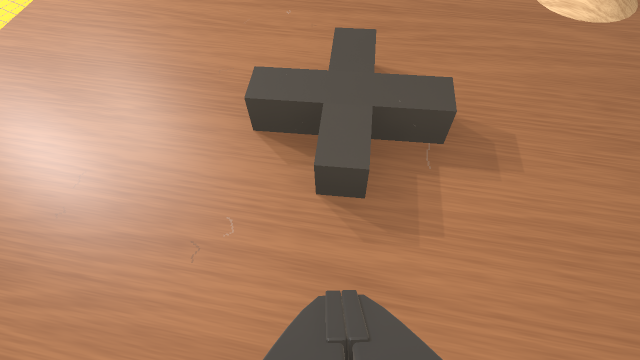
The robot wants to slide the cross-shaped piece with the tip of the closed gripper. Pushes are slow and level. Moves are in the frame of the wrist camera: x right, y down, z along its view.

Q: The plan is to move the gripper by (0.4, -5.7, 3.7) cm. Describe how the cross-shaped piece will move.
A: It slides along with almost no turn.
